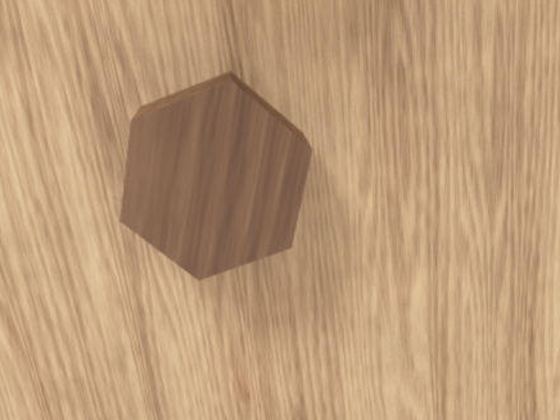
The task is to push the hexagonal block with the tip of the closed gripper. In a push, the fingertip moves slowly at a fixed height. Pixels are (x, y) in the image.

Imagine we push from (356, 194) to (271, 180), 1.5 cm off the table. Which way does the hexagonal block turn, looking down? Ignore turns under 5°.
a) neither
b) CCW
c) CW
a
